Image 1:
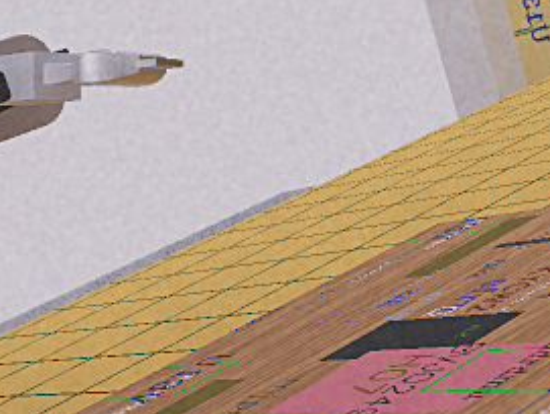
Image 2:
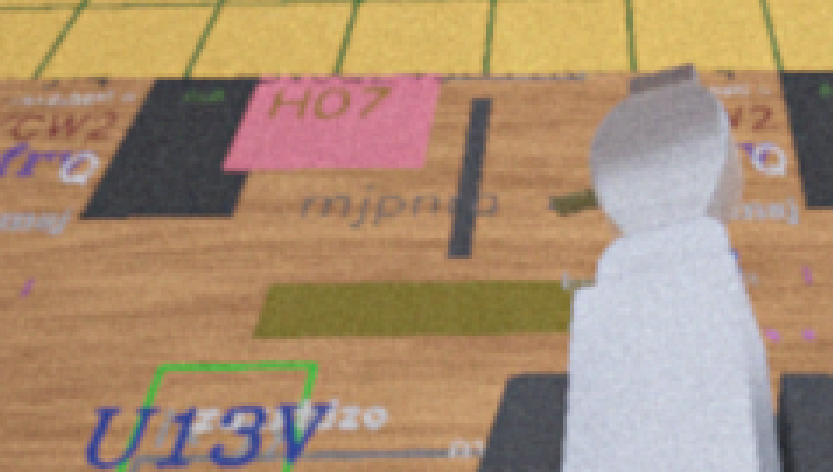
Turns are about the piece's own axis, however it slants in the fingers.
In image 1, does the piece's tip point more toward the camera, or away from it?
toward

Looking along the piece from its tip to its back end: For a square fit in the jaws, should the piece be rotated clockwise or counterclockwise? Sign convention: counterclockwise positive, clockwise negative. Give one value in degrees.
17
